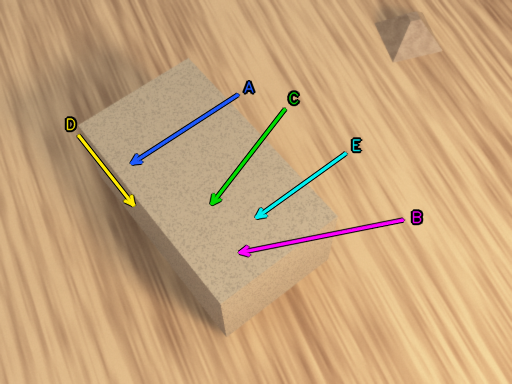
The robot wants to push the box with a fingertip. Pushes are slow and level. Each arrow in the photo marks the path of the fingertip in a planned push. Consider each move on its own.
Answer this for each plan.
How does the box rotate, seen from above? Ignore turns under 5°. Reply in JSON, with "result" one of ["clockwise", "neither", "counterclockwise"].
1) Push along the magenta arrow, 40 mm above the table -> {"result": "clockwise"}
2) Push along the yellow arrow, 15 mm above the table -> {"result": "counterclockwise"}
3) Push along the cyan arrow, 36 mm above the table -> {"result": "clockwise"}
